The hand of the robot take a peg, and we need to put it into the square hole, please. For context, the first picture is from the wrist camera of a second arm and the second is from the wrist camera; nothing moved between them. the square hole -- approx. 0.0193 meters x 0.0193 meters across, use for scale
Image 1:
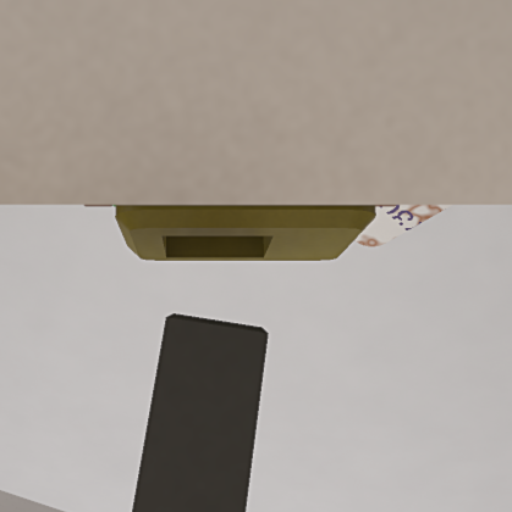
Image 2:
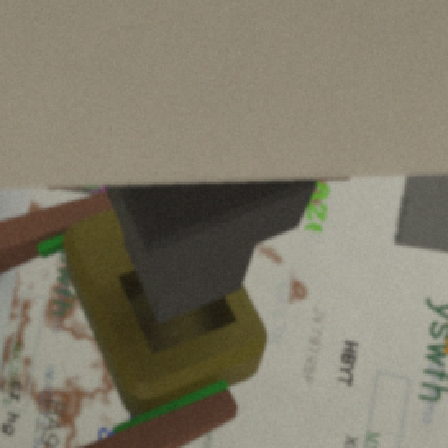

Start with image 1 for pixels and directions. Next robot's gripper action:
Tilt the peg's rear end 9° right and 5° to the far side, pivoting on its tip. Then slide it straight in.
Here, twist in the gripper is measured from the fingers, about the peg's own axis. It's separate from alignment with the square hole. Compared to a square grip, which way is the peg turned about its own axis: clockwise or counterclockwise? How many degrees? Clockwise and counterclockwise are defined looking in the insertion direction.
21° counterclockwise
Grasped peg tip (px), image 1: (216, 328)
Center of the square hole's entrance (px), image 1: (216, 247)
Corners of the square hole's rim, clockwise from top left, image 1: (161, 235), (273, 235), (263, 257), (166, 257)
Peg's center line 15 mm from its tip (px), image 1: (203, 413)
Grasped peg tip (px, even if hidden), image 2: (181, 268)
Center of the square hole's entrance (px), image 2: (176, 298)
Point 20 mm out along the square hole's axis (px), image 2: (180, 257)
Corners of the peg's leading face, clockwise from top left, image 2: (131, 248), (201, 220), (232, 288), (161, 317)
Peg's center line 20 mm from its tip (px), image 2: (184, 239)
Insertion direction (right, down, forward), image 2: [0.01, 0.48, 0.88]
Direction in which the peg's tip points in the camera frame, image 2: [0.04, 0.31, 0.95]
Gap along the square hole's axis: 15.0 mm
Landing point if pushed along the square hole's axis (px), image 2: (178, 298)
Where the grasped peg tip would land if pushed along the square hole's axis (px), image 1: (215, 247)
